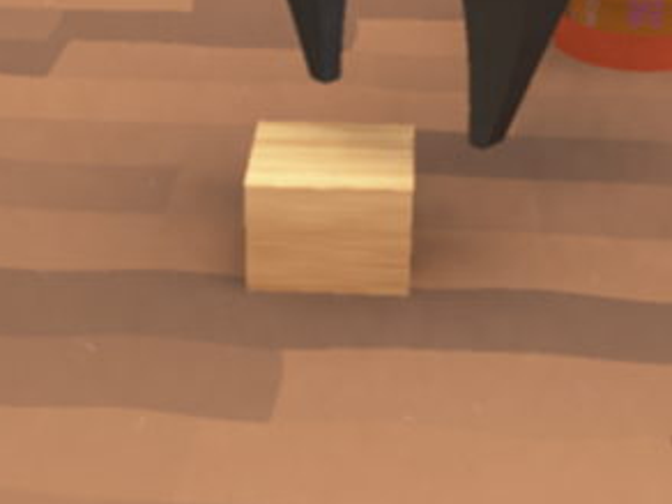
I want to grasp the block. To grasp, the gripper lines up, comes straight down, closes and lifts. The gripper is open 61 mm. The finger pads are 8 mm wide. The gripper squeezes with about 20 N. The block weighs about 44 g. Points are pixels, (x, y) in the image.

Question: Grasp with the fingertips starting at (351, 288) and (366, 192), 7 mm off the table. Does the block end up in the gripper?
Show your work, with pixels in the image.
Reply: Way in: clear.
The fingers overlap it by 28 mm from their tips.
Width at the pads: 43 mm
Once gripped, the pads press on it head-on.
Weight: about 44 g
Center of mass: (331, 206), 8 mm horizontally from the middle of where it's gripped
The pads can hold that.
Answer: Yes
